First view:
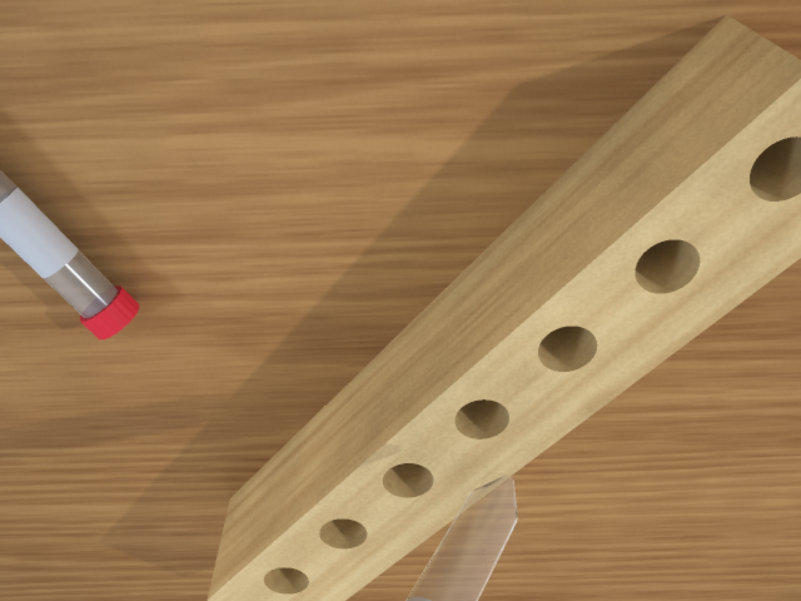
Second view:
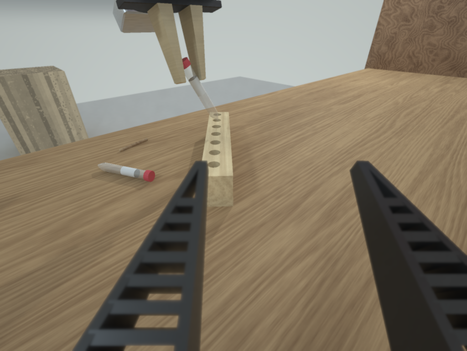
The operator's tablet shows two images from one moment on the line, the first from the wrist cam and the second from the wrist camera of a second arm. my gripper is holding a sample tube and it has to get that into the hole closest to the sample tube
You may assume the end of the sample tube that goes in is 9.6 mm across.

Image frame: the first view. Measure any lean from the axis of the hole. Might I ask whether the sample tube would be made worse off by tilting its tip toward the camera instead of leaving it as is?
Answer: No
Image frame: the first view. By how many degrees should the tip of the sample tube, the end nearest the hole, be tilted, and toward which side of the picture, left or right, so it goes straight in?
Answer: 26° to the left
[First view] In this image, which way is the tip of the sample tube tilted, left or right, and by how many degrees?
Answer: Right, 26 degrees
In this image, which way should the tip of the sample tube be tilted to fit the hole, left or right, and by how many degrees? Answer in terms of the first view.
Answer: Left, 26 degrees
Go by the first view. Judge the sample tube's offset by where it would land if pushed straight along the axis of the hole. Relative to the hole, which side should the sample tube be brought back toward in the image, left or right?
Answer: Left
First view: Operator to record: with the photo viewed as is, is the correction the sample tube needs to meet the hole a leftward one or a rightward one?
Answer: Leftward
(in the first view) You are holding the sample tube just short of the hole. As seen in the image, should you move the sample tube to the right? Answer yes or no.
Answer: No
